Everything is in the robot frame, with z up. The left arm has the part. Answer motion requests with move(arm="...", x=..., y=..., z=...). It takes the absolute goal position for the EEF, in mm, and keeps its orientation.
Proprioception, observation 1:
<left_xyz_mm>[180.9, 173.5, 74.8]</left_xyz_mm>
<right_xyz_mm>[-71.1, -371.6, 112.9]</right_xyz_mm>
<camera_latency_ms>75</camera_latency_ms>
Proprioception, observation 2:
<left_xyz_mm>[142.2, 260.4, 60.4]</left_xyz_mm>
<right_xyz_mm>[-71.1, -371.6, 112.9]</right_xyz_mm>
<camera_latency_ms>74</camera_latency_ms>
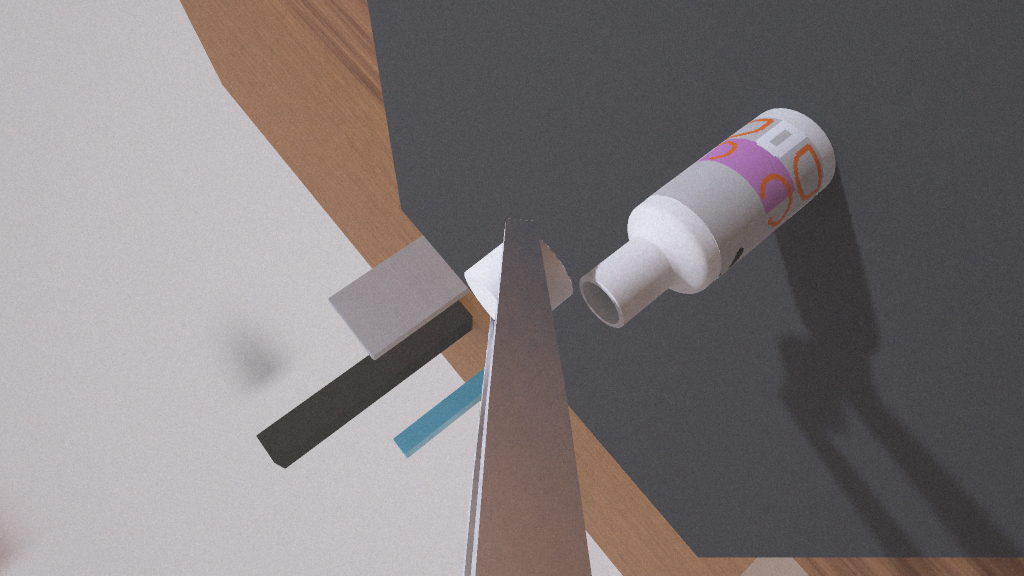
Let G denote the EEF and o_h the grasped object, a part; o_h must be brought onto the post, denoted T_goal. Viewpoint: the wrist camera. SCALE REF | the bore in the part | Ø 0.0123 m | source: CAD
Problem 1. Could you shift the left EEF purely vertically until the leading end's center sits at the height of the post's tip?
move(arm="left", x=142.2, y=260.4, z=59.5)
